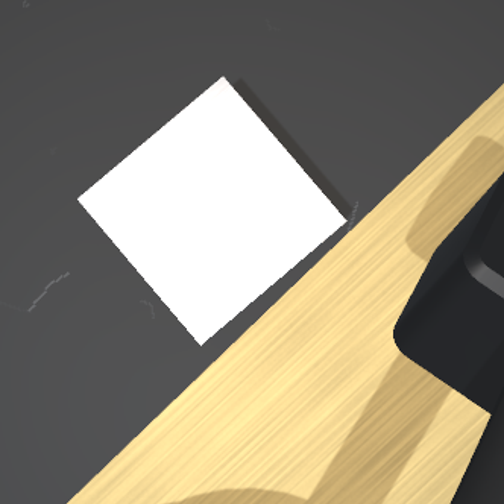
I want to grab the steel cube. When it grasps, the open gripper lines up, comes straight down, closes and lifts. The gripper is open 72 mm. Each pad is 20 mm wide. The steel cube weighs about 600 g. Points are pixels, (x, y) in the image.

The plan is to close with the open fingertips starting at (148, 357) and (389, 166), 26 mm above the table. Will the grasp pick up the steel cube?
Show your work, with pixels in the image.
Way in: clear.
The fingers overlap it by 17 mm from their tips.
Width at the pads: 42 mm
Once gripped, the pads press on it head-on.
Weight: about 600 g
Center of mass: (214, 215), 17 mm horizontally from the middle of where it's gripped
The pads can hold that.
Answer: Yes.
